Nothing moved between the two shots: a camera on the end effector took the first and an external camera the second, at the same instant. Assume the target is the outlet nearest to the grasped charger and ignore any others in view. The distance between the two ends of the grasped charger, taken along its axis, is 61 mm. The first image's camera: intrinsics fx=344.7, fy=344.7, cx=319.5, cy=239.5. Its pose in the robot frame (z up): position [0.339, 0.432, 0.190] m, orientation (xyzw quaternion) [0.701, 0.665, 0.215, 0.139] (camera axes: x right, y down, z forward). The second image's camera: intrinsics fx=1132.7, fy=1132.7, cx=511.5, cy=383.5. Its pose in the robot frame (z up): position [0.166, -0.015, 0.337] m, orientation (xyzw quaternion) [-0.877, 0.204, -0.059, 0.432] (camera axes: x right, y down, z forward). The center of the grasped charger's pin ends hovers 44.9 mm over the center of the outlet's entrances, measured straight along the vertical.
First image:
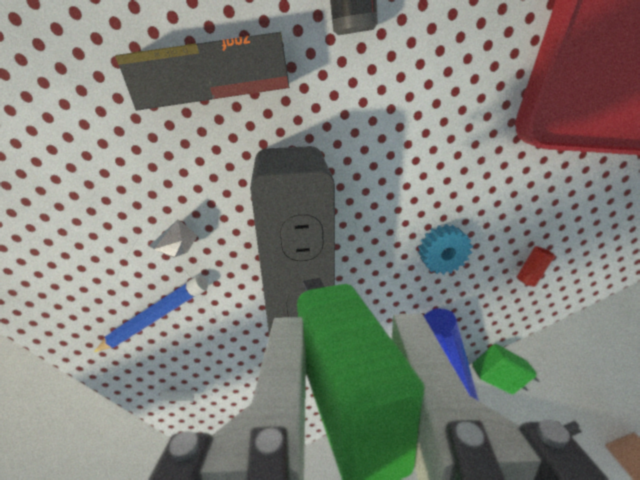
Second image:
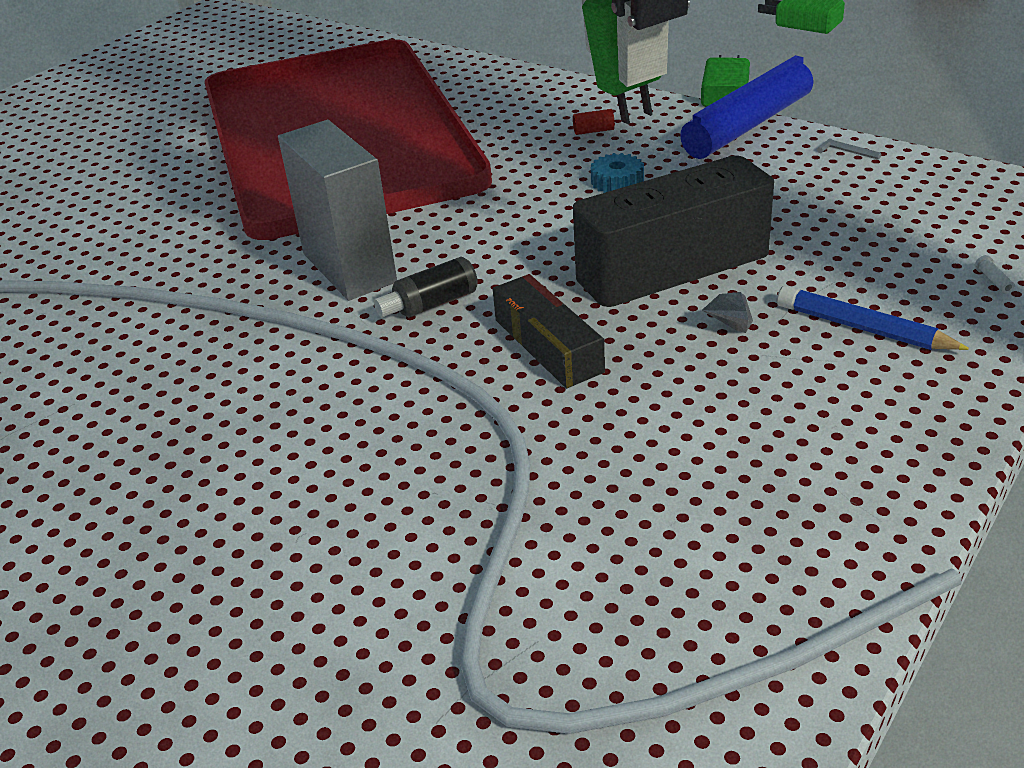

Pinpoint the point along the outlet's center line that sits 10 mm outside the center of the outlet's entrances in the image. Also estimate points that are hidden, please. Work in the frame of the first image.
(303, 249)
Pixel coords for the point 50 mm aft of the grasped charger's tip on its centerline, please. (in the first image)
(366, 404)
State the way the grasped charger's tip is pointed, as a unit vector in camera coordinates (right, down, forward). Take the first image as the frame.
[-0.28, -0.38, 0.88]
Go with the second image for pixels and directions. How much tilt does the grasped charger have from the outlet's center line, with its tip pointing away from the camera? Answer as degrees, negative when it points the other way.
-6
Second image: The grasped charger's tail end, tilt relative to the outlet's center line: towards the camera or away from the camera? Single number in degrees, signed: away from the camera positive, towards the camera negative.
6
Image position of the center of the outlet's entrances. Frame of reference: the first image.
(302, 238)
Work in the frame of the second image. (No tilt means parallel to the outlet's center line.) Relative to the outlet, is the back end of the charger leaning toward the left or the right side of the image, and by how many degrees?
Toward the left side, 9 degrees
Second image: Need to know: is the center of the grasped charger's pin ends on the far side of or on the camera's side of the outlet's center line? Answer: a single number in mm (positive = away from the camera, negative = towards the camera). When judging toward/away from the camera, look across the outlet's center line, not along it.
-0.1
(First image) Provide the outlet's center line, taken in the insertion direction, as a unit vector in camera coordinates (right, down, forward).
[-0.12, -0.48, 0.87]
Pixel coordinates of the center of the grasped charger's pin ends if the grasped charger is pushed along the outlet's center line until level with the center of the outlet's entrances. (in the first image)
(302, 237)
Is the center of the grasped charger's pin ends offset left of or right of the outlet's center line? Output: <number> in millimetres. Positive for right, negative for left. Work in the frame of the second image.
-0.7
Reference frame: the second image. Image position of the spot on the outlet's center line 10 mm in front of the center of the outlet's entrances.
(638, 181)
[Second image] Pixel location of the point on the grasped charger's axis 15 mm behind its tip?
(631, 89)
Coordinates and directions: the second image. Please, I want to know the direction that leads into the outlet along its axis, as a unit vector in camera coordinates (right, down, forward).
[0.07, 0.78, 0.62]
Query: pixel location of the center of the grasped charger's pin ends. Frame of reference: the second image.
(637, 118)
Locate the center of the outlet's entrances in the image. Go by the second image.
(638, 199)
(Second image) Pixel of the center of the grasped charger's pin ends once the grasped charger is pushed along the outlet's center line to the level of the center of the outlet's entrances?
(637, 199)
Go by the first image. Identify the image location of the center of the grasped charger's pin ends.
(311, 295)
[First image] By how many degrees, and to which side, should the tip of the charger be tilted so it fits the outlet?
10° to the right
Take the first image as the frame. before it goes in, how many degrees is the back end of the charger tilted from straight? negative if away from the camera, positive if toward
+5°
